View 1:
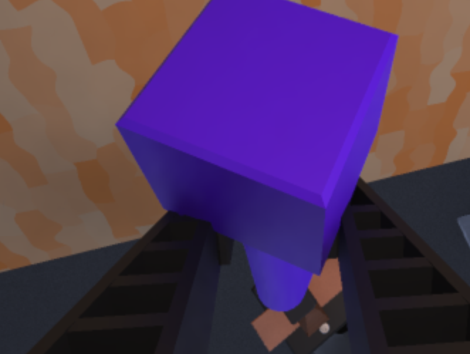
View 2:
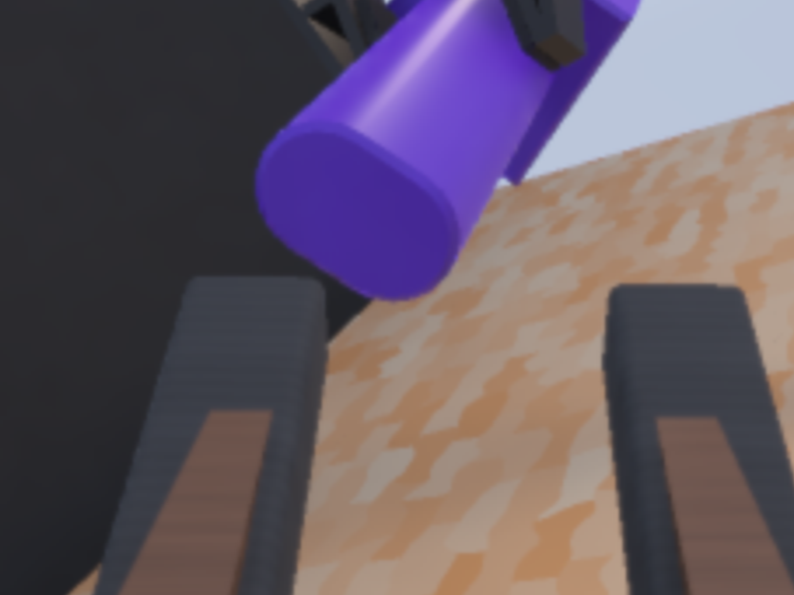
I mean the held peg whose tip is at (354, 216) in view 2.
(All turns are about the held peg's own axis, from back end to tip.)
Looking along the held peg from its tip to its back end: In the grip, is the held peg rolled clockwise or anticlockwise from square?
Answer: Anticlockwise
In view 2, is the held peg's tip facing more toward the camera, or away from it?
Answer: Toward
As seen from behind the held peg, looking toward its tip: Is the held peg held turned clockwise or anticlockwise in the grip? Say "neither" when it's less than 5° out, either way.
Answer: Clockwise
